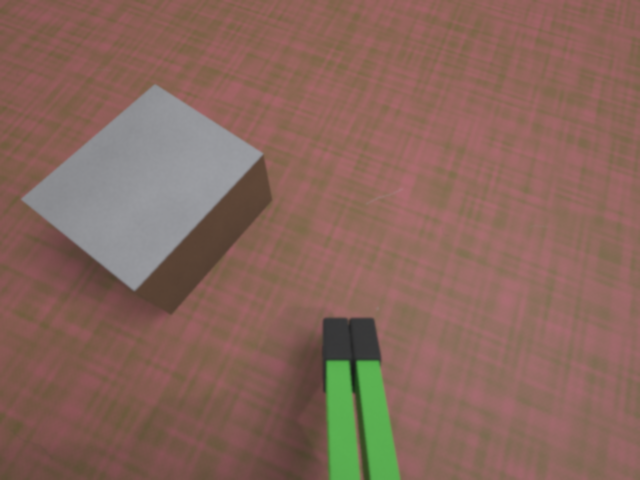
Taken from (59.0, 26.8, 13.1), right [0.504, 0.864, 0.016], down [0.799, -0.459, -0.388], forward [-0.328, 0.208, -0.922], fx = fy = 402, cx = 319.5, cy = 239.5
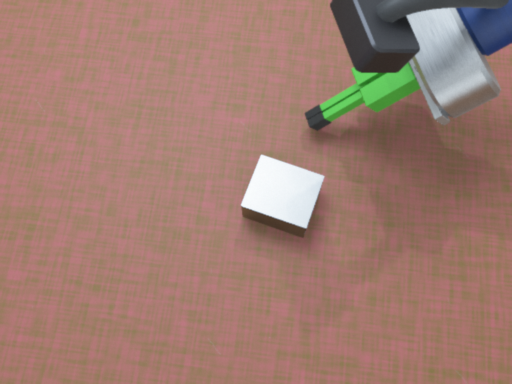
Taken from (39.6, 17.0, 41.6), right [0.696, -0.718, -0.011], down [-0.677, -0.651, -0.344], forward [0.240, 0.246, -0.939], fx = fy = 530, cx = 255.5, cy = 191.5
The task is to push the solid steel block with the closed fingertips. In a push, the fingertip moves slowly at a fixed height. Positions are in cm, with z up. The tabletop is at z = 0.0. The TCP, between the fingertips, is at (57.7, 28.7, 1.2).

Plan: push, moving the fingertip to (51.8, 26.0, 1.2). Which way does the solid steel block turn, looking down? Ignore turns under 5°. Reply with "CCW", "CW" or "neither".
neither

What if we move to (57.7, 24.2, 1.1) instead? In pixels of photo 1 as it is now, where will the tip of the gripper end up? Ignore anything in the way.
(208, 418)

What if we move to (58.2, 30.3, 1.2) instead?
(404, 320)
